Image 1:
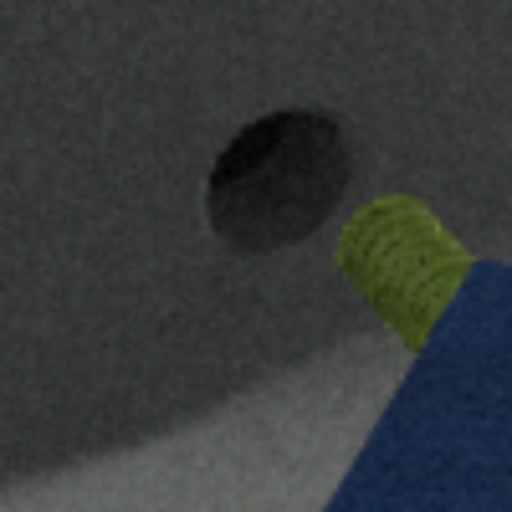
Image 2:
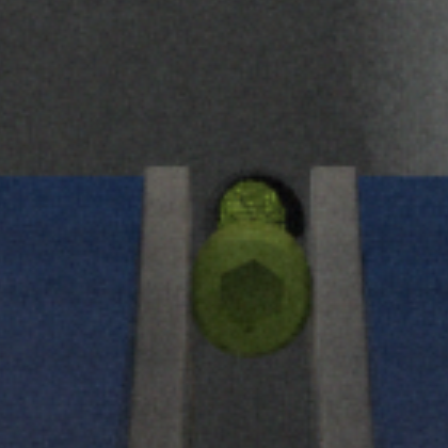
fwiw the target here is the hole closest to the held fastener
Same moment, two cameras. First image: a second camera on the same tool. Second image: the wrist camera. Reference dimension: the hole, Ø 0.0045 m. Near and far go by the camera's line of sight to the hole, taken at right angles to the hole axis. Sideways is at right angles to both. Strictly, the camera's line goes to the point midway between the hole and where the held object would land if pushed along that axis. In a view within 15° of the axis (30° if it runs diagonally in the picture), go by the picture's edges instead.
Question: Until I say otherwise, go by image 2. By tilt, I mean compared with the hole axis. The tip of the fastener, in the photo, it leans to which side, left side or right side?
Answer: left
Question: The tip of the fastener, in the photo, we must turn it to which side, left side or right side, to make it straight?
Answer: right
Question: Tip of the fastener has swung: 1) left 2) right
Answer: 1
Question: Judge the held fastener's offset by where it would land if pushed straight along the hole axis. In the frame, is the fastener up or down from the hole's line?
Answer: It's up from the line in the frame.
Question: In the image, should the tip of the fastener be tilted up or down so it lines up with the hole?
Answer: up
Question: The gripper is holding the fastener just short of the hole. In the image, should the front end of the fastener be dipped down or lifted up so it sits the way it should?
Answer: up
